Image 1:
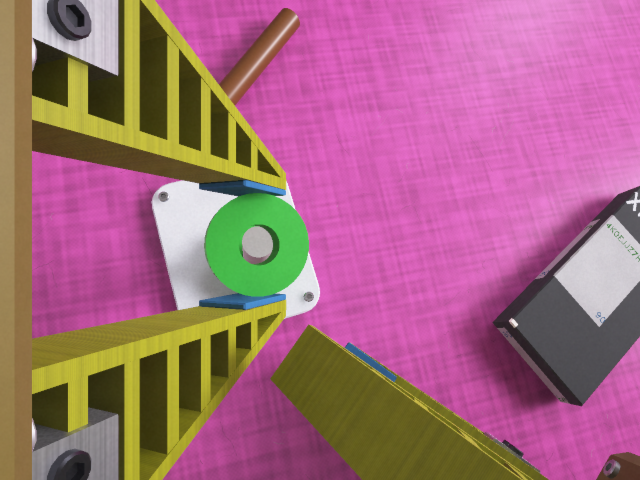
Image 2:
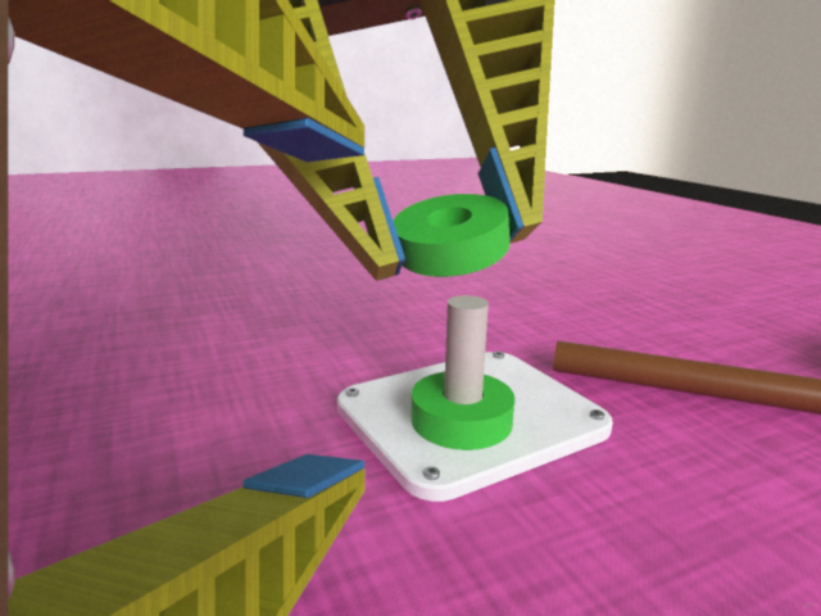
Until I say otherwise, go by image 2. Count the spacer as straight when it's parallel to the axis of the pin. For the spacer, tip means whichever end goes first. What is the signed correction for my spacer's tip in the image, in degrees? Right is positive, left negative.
-8°

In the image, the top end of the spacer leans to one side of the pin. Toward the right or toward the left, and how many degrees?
Toward the left, 8°

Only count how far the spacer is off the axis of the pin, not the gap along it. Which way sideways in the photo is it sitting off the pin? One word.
left

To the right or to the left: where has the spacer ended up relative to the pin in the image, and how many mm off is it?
To the left, 4 mm

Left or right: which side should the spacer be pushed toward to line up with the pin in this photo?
right

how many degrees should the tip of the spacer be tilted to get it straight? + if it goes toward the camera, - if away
+13°
